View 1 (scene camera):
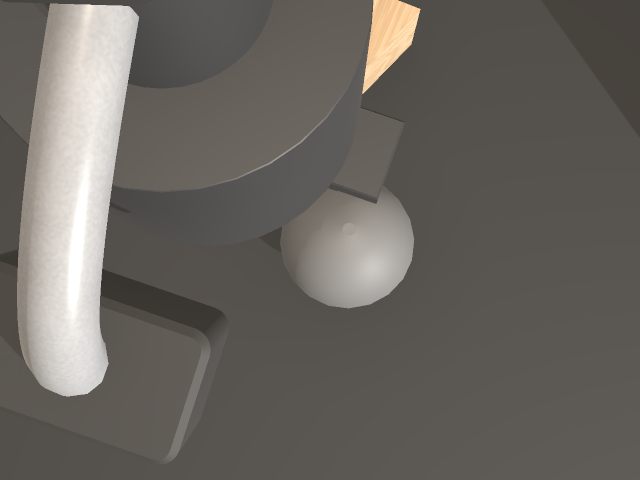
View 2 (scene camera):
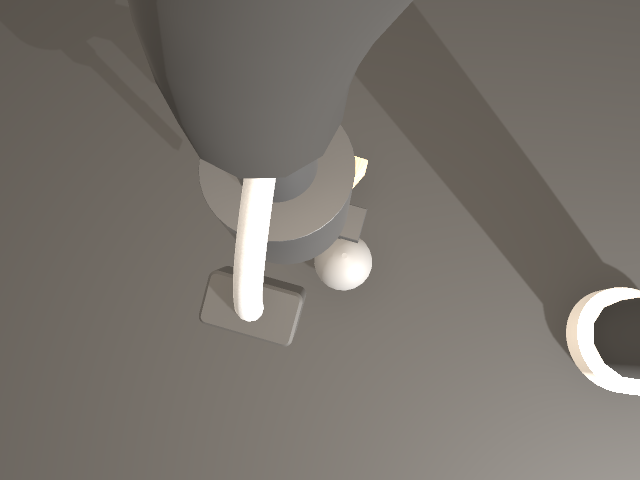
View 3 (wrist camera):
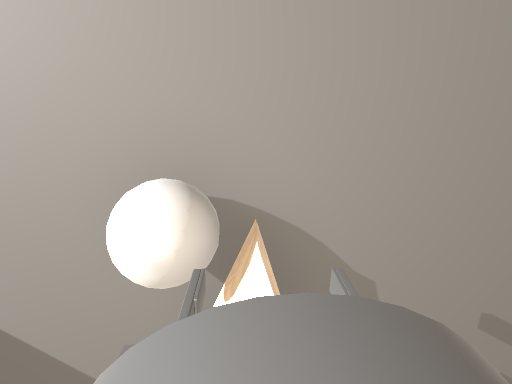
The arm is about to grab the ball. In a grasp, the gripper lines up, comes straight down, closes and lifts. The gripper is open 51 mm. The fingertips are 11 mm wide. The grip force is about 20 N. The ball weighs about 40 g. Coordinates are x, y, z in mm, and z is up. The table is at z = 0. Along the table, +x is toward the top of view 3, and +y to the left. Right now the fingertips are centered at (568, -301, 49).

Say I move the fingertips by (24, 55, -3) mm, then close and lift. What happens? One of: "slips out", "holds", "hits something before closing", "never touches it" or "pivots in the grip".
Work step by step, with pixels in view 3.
Open fingertips: (60, 224) and (193, 224)
Their height above the table: 46 mm
Way in: clear.
The fingers overlap it by 3 mm from their tips.
They meet a corner or a slope.
That's too steep for friction to hold.
Answer: slips out

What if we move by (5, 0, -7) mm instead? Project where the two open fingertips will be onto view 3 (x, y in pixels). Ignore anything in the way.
(207, 260) and (327, 260)
